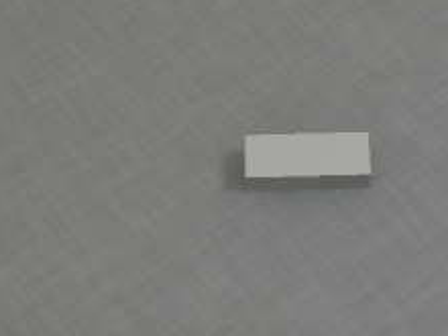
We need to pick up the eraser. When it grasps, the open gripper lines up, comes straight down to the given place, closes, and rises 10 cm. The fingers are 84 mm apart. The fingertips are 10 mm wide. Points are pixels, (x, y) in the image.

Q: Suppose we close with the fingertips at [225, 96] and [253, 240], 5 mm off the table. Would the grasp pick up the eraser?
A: No.
